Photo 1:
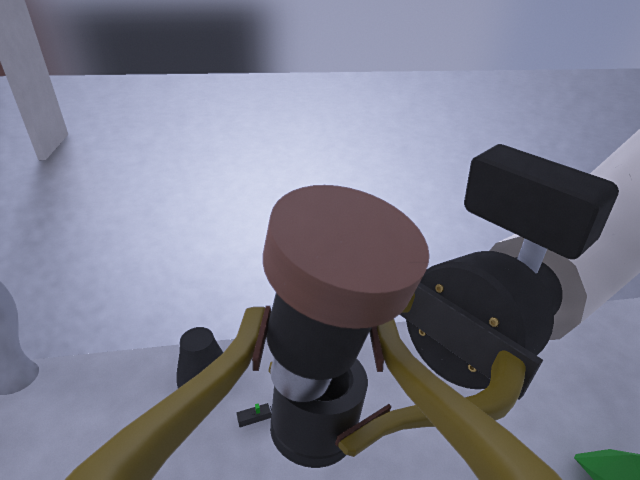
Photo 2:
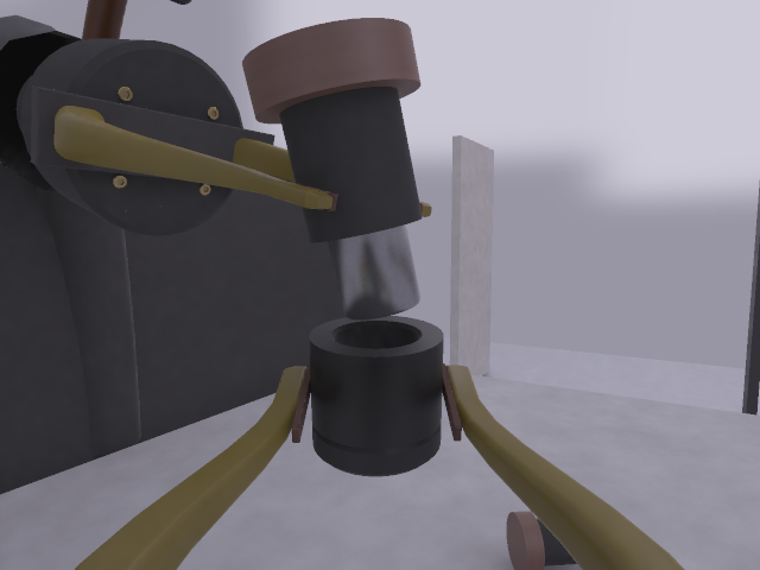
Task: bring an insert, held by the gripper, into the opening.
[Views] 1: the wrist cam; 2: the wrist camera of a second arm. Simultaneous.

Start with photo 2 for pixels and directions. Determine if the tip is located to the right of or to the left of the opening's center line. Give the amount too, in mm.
Right, 1.8 mm
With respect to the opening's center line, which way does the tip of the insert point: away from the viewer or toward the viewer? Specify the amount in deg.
Toward, 1.7°
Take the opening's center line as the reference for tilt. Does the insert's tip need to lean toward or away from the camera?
It needs to lean away from the camera.
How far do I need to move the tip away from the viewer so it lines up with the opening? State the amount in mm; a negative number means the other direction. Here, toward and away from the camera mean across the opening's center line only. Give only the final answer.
-9.5
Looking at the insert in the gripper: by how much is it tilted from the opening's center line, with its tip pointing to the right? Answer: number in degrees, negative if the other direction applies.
11.8
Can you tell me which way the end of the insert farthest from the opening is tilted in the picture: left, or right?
Left
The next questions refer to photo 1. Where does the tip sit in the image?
(299, 375)
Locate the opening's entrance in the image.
(321, 375)
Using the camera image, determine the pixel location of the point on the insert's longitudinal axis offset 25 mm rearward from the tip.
(315, 332)
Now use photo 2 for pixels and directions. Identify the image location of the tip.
(383, 308)
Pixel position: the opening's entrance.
(376, 333)
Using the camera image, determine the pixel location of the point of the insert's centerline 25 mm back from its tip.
(363, 218)
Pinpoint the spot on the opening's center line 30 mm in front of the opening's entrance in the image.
(375, 216)
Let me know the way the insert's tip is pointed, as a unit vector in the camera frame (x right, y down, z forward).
[0.20, 0.96, 0.20]
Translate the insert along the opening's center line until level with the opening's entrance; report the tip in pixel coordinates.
(383, 322)
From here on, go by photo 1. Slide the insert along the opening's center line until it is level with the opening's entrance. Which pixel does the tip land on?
(298, 383)
